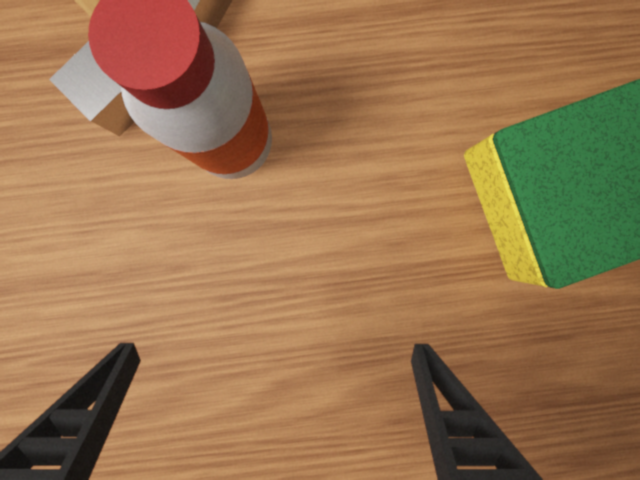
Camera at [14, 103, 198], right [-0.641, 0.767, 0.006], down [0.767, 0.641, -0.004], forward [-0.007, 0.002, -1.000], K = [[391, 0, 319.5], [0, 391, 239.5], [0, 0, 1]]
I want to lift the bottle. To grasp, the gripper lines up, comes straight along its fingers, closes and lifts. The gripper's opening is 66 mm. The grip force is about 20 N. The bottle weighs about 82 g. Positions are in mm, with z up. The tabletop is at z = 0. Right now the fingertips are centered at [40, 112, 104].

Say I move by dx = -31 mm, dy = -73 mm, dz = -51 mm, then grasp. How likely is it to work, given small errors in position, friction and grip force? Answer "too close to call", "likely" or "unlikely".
likely
